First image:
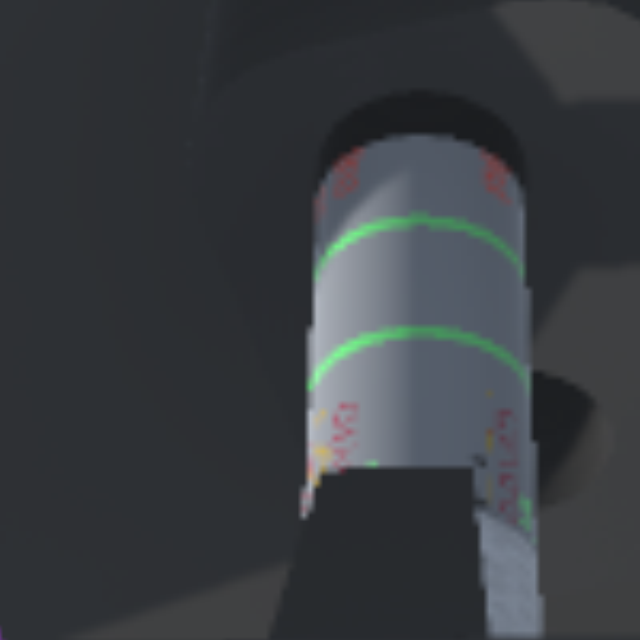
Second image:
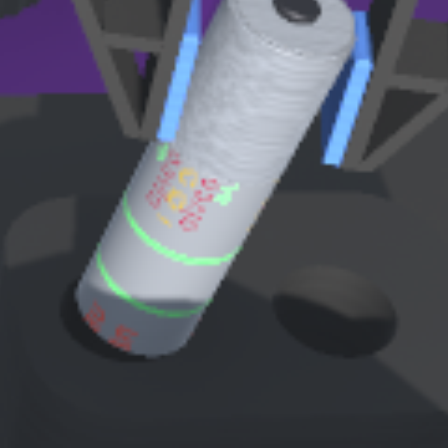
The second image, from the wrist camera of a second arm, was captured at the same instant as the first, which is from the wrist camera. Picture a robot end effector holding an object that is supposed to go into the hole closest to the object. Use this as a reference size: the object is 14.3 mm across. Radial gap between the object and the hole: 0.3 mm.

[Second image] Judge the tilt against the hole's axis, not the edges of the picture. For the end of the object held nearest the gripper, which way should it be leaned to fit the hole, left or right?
left
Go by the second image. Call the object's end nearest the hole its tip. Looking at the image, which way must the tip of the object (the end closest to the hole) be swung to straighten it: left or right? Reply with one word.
right
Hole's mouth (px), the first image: (421, 178)
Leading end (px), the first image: (420, 202)
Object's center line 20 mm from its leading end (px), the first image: (420, 433)
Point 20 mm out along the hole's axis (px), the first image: (419, 370)
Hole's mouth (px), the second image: (121, 315)
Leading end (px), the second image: (133, 311)
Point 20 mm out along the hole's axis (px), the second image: (150, 199)
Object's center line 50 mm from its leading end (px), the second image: (294, 10)
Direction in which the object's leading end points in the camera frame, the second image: [-0.19, 0.70, 0.69]
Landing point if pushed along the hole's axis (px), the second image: (131, 317)
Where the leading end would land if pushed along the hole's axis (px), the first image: (420, 192)
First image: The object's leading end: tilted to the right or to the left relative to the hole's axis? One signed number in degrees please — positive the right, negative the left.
-1
